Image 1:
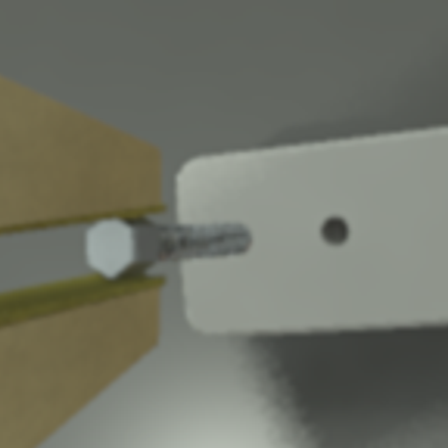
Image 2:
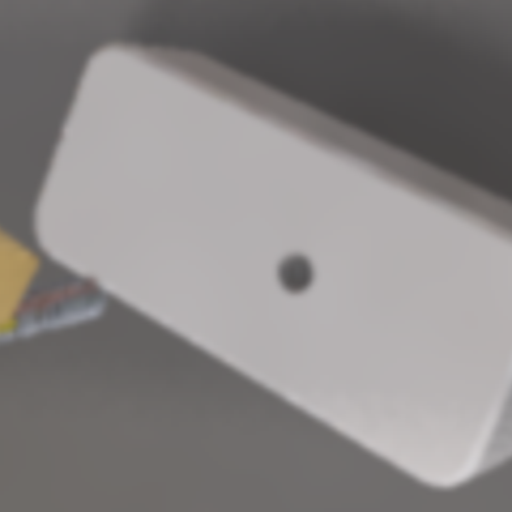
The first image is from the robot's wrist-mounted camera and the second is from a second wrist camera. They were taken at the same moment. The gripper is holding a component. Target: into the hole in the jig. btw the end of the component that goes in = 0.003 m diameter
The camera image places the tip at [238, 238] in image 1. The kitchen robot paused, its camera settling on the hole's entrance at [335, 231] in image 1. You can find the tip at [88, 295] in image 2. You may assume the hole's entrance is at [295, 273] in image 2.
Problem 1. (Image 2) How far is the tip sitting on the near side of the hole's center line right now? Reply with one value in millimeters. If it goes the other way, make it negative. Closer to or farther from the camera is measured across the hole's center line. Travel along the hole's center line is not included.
-1.6

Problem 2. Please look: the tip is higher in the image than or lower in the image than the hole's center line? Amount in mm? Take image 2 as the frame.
0.4 mm higher

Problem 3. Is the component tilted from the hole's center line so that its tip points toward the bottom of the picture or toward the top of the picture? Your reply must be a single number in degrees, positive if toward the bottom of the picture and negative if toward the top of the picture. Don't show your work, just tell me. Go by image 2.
-4

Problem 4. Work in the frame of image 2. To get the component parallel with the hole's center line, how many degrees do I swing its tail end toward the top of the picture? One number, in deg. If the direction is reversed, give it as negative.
4
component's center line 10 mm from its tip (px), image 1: [175, 242]
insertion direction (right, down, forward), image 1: [0.36, 0.08, 0.93]
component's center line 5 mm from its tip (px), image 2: [45, 306]
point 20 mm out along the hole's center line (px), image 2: [162, 292]
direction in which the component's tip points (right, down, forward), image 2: [0.46, -0.03, 0.89]
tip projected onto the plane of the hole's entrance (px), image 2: [278, 270]
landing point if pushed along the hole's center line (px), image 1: [347, 225]

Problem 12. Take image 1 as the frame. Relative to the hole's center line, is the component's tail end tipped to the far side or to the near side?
far side
